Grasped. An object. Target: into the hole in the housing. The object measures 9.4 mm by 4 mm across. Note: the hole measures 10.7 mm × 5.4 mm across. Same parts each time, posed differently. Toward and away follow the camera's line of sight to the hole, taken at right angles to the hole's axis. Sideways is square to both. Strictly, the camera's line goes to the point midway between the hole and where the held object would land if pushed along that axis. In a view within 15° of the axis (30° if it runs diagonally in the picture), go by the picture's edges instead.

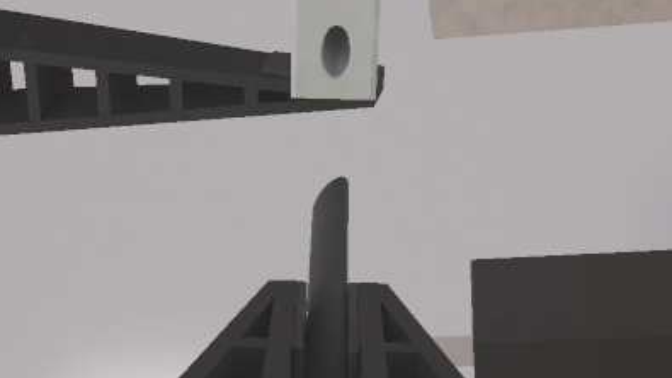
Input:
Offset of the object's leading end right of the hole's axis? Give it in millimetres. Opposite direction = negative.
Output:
0
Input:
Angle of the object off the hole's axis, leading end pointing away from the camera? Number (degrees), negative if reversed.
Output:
3
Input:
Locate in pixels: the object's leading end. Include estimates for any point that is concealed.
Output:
(330, 197)

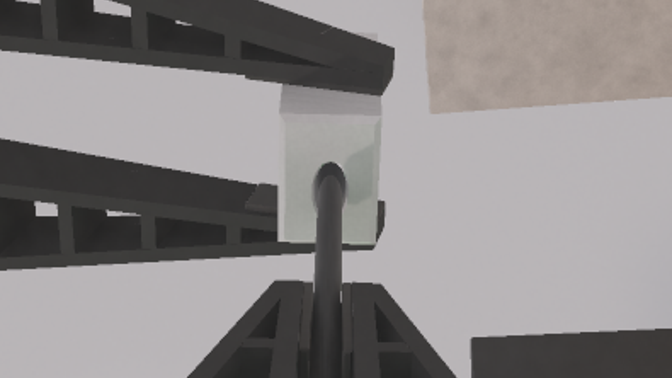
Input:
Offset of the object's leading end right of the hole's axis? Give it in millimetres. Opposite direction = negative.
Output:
0
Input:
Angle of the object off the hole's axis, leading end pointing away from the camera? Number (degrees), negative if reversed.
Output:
0
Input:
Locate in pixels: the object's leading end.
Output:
(330, 198)

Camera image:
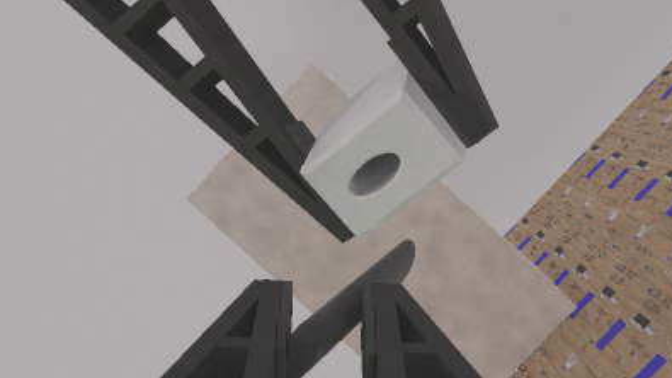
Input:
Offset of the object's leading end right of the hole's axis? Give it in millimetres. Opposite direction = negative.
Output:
8
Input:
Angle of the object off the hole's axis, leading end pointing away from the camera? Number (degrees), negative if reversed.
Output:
8
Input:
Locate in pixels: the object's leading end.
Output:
(399, 264)

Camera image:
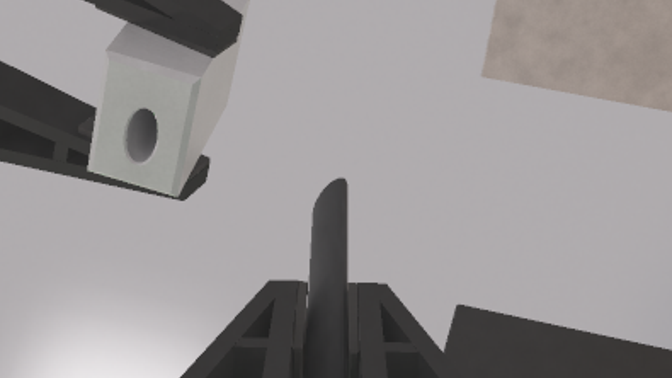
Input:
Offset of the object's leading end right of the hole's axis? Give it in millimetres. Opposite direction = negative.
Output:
33
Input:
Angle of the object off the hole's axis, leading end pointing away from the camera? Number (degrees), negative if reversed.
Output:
6
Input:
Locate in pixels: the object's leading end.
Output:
(330, 198)

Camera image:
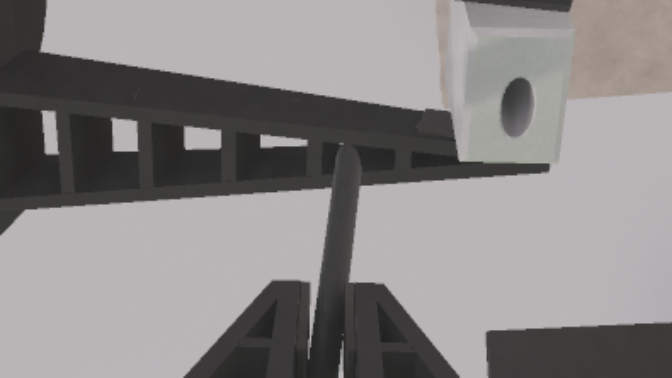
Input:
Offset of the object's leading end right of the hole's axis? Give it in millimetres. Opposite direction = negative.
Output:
-28
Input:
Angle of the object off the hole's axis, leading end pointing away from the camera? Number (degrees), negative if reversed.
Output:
-11
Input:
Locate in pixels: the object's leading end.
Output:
(348, 164)

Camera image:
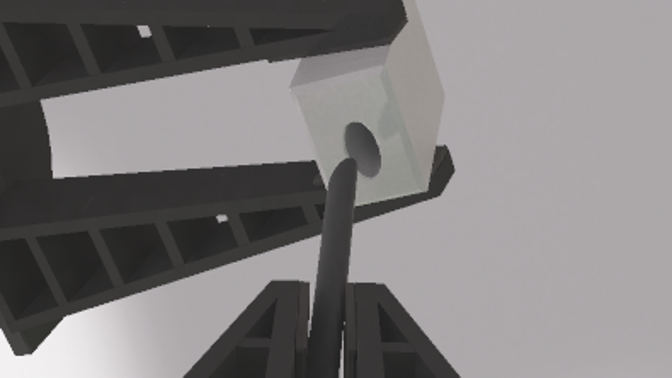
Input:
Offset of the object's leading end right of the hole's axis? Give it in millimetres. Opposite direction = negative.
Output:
-2
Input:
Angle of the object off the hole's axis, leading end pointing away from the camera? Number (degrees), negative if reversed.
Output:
-3
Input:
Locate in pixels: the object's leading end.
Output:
(342, 178)

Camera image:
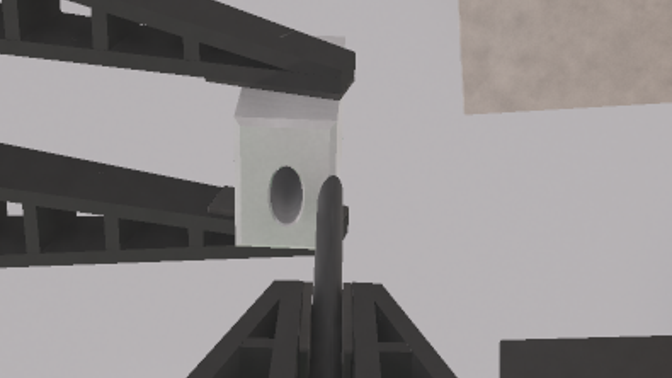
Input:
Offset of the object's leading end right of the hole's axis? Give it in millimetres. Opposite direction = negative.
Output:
7
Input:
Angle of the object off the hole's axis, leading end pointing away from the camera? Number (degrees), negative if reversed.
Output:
0
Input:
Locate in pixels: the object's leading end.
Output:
(330, 198)

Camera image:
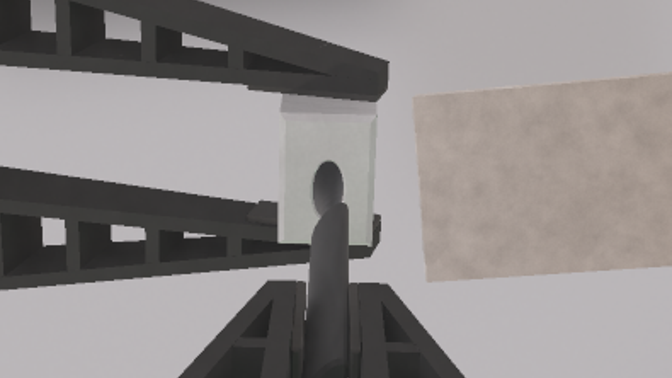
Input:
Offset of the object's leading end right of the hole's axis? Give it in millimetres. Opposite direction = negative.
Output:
0
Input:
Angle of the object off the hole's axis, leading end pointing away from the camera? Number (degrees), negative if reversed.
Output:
0
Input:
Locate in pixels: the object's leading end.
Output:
(329, 224)
